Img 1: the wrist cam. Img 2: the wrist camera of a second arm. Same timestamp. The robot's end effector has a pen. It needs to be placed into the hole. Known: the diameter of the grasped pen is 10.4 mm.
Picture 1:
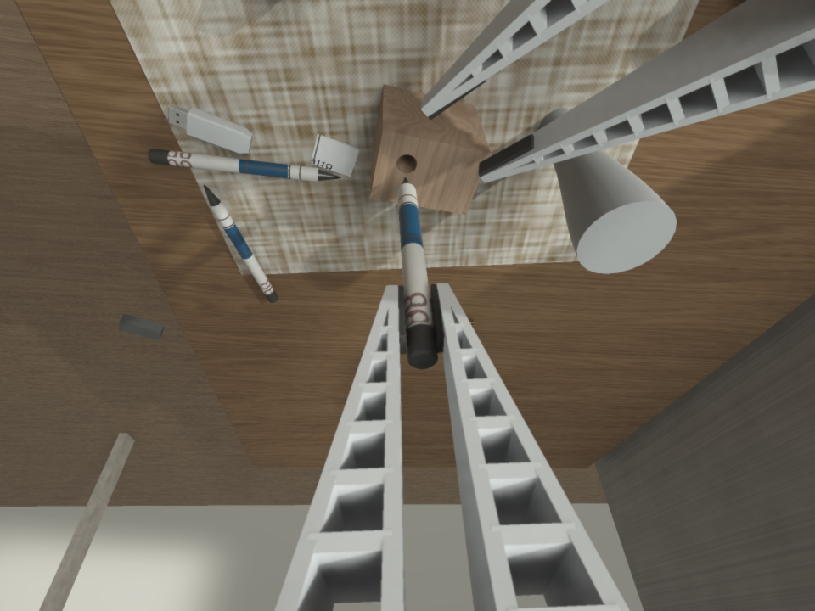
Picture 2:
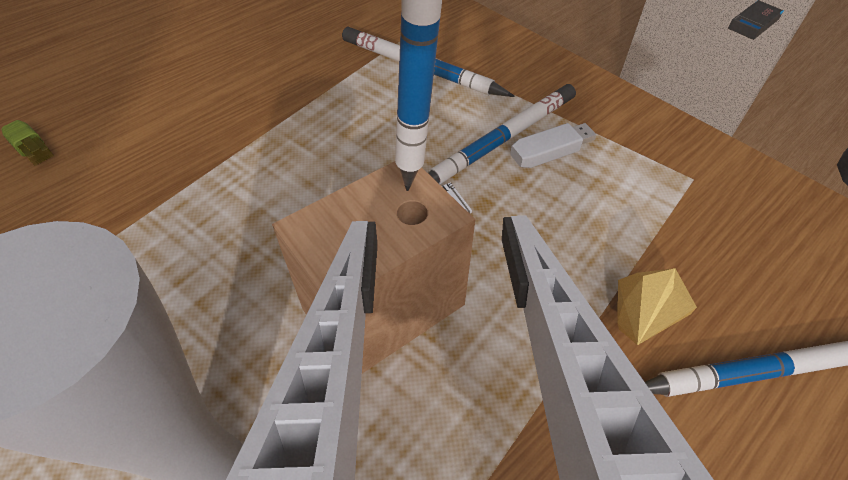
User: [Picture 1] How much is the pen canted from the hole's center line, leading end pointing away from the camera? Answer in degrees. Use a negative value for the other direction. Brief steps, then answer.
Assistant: If it were straight, the pen would be seen about 31° from end-on
It's seen about 25° from end-on
Its tail end leans 31 - 25 = 6° closer to the camera, so its leading end points farther from the camera
Answer: +6

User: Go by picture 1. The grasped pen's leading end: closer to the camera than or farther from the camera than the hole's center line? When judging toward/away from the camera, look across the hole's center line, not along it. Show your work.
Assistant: Picture 1: leading end at (405, 178), hole at (406, 164)
Picture 2: leading end at (407, 190), hole at (412, 212)
Let g be the gap along the axis, d the offset away from picture 1's camera, and s the offset to the right in picture 1
s ≈ -1.2 mm
In picture 1 it looks 7.5 mm out along the axis: 0.5 g + 0.87 d = 7.5
In picture 2 it looks -1.6 mm across the axis (right is positive): -0.77 d - 0.63 s = -1.6
Solving: g = 9.7 mm, d = 3.1 mm
Answer: farther

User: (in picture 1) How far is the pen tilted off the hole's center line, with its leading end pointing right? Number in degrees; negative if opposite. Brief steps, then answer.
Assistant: Leading end at (405, 178)
50 mm back along its center line: (409, 222)
If it were straight, that would be at (408, 231)
The difference has a component of 2.0 px right
At about 1.98 px/mm, that's 2.0 / 1.98 = 1.0 mm
Its tail end leans asin(1.0 / 50) = 1° that way, so its leading end points left
Answer: -1
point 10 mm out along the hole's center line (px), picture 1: (407, 173)
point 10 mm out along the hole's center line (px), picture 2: (411, 195)
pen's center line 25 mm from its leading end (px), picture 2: (410, 145)
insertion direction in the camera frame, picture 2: [-0.01, 0.60, 0.80]
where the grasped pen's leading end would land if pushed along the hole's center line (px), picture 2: (408, 206)
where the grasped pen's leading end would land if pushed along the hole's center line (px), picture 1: (404, 169)

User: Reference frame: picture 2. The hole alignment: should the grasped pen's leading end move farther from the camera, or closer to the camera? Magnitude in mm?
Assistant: 2.9 mm closer

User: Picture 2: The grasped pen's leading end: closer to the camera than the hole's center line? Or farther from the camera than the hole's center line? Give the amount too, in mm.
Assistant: 2.9 mm farther
